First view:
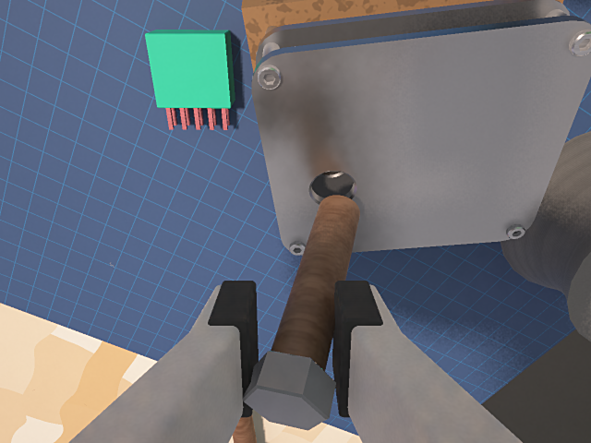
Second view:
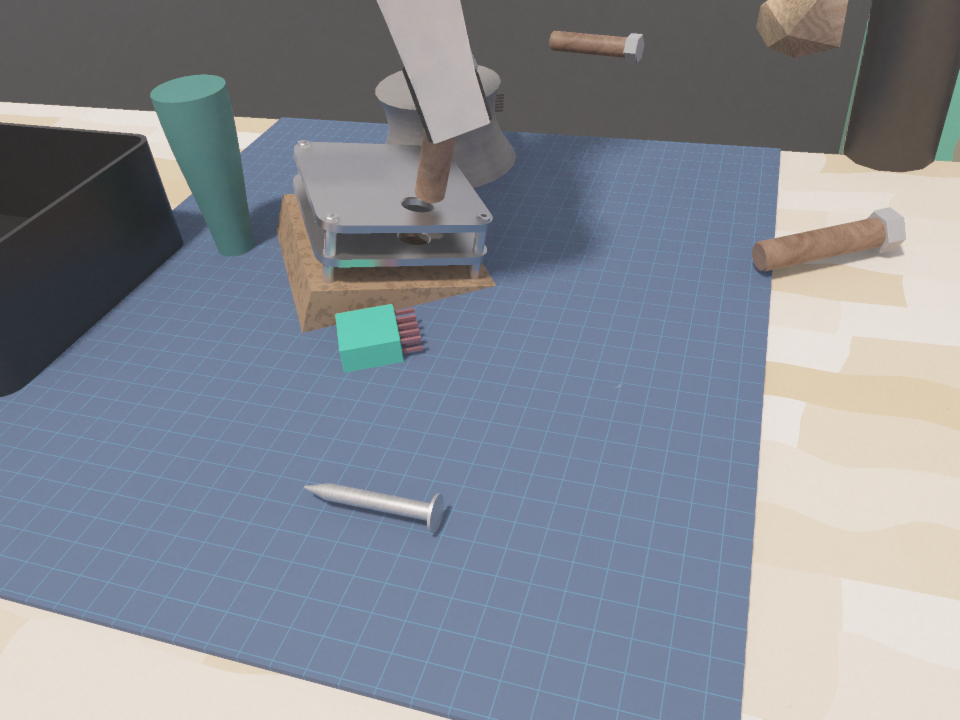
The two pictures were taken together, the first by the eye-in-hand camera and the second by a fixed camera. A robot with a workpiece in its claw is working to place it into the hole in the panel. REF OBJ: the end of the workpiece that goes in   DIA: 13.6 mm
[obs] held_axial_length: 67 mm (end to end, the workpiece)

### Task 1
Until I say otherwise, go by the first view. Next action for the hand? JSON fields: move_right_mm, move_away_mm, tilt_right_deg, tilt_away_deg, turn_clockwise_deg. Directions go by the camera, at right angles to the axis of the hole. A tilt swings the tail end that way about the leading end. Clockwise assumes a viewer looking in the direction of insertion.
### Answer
{"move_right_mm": -1.5, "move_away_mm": -5.5, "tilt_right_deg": 14, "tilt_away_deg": 3, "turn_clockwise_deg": 0}
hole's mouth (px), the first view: (332, 189)
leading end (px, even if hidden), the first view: (339, 210)
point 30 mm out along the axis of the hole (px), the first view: (339, 259)
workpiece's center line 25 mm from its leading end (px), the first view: (324, 266)
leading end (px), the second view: (429, 194)
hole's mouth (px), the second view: (417, 204)
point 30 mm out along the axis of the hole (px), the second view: (425, 139)
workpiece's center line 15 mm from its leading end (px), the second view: (434, 166)
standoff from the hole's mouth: 4.1 mm
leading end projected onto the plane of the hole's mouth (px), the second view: (428, 202)
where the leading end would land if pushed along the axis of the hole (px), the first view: (338, 201)
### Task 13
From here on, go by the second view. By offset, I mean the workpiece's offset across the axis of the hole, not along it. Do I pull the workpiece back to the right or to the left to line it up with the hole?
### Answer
left
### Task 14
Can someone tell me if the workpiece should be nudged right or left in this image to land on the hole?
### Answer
It should be nudged left.
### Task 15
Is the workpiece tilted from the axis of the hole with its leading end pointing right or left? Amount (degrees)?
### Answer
2° left
